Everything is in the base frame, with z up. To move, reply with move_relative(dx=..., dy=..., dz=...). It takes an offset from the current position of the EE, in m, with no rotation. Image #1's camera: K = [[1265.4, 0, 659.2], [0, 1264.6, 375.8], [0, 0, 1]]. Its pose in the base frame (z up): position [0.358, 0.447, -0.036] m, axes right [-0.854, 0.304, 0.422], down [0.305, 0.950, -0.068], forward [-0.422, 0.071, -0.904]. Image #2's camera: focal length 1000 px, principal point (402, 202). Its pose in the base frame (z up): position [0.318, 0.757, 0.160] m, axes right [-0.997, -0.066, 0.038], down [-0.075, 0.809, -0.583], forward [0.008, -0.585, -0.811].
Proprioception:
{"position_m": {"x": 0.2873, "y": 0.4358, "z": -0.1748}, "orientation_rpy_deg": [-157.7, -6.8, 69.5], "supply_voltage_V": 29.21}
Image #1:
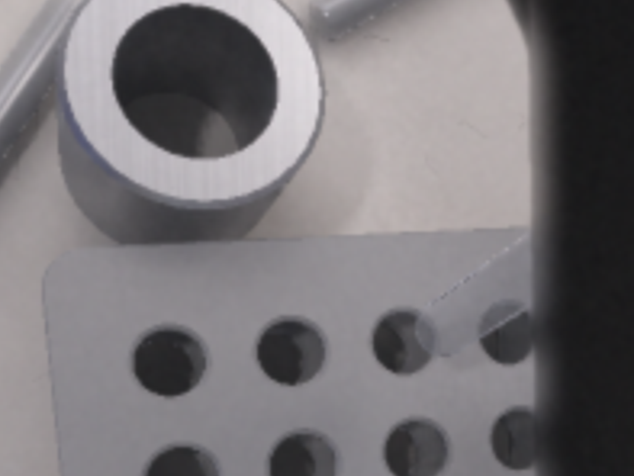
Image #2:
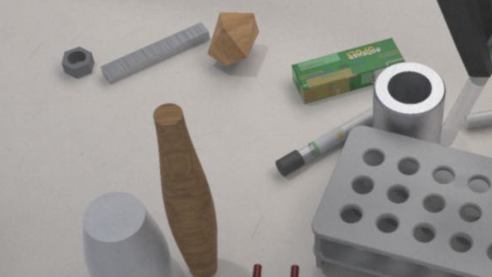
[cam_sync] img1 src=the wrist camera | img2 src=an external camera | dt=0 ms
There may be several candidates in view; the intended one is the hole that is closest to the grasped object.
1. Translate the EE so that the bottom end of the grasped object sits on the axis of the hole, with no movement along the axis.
move_relative(dx=-0.0020, dy=-0.0003, dz=0.0000)
